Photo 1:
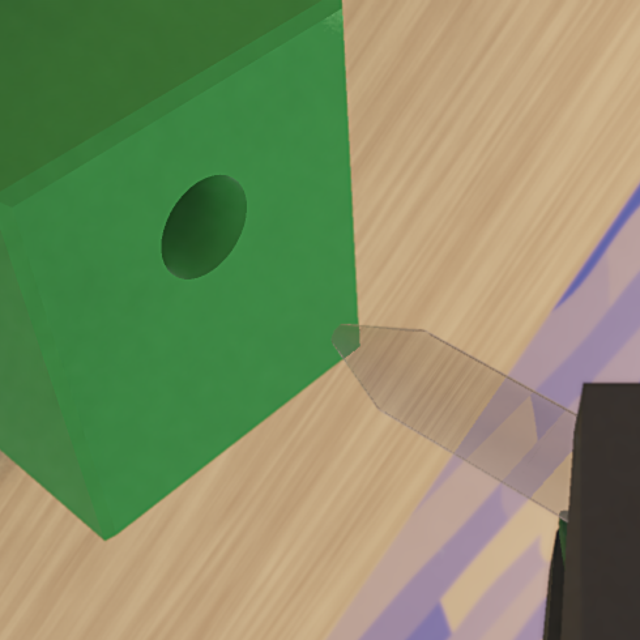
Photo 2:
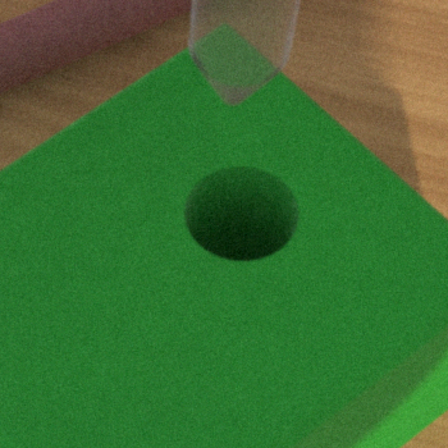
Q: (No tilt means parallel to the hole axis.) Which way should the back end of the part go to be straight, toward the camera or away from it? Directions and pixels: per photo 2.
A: Away from the camera, by 5°.

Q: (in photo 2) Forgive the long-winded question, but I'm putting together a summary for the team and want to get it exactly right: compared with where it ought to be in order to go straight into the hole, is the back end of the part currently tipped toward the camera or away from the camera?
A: Toward

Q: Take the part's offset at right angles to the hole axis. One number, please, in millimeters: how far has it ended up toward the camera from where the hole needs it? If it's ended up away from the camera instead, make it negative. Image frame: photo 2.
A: +0.9 mm

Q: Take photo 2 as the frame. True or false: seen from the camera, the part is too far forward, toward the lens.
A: True

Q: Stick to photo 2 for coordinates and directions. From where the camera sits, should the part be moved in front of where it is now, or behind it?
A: behind

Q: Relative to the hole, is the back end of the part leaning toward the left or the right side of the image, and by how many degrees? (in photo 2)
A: Toward the right side, 2 degrees

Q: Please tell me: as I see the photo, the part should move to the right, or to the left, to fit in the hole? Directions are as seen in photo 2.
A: To the right

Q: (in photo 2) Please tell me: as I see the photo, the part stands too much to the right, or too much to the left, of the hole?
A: Too much to the left
